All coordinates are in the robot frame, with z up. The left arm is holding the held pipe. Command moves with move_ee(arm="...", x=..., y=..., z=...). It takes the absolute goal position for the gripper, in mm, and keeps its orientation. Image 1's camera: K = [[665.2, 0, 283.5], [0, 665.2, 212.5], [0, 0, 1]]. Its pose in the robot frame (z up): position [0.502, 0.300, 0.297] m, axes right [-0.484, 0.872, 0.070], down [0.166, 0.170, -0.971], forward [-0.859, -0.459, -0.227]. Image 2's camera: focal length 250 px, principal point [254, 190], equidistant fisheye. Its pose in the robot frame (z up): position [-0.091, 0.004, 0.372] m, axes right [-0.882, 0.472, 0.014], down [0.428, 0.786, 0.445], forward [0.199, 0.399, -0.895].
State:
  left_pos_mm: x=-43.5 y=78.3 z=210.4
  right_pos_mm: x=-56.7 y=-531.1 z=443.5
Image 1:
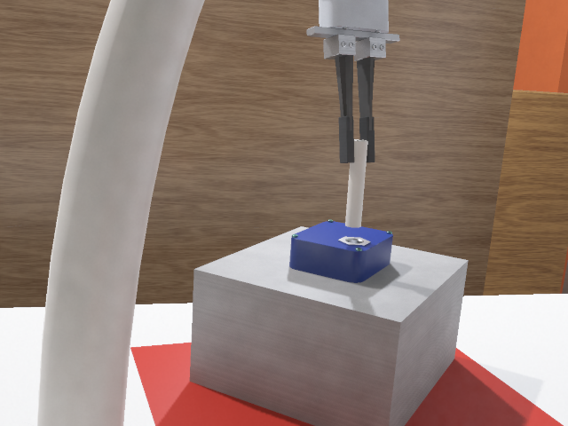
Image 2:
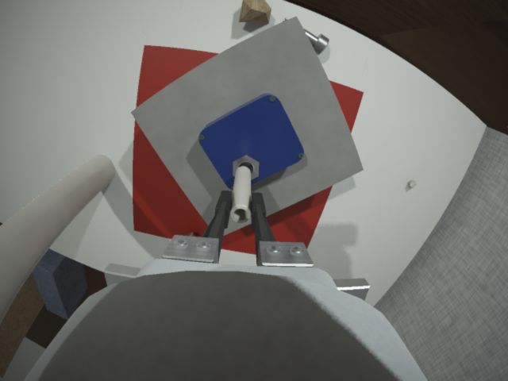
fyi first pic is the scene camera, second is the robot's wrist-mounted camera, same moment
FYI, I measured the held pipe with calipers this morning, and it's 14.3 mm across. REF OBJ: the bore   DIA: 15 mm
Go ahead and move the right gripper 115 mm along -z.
move_ee(arm="right", x=-56.7, y=-531.1, z=328.5)
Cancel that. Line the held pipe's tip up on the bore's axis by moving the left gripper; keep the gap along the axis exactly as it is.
move_ee(arm="left", x=-45.0, y=80.5, z=210.4)
